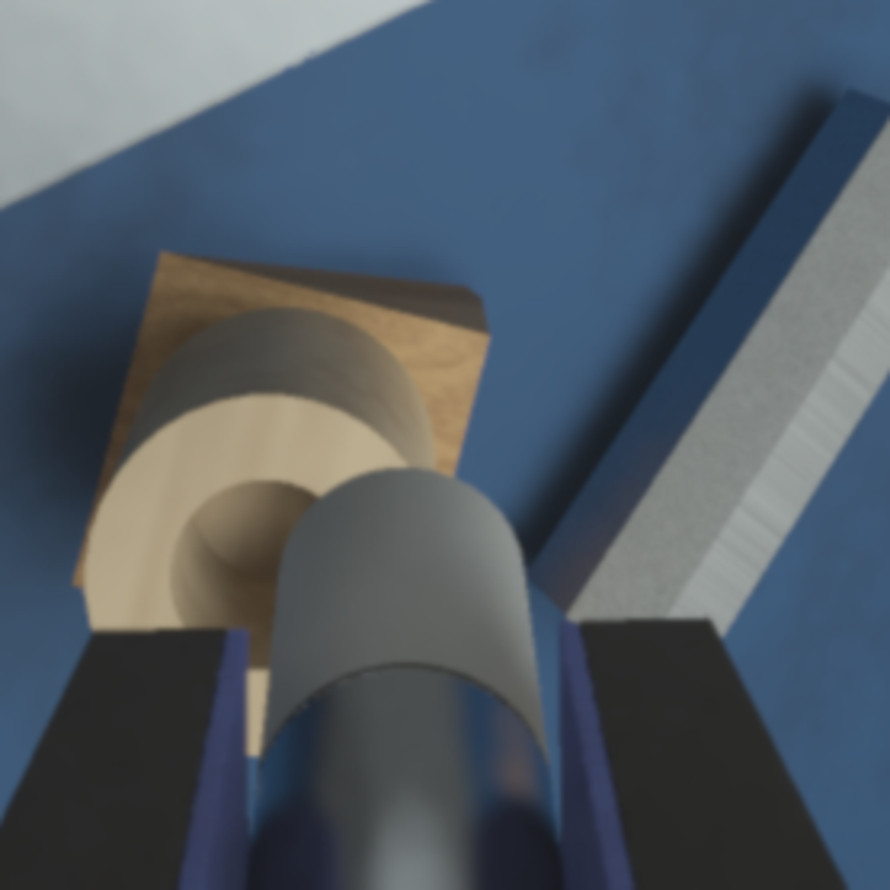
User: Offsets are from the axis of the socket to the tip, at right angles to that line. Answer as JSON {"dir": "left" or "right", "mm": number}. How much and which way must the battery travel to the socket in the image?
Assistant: {"dir": "left", "mm": 9.1}
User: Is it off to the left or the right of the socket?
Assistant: right
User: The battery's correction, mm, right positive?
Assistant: -9.1 mm
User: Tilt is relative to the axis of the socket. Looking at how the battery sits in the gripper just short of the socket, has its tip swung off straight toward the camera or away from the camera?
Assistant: Its tip has swung 8° toward the camera.
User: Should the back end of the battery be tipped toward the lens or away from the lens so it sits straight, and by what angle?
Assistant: Toward the lens, 8°
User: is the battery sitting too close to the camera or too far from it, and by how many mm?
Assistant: too close to the camera, 15.0 mm
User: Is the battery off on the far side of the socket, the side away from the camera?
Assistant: No
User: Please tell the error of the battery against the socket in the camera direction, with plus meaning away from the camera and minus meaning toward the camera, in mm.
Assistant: -15.0 mm
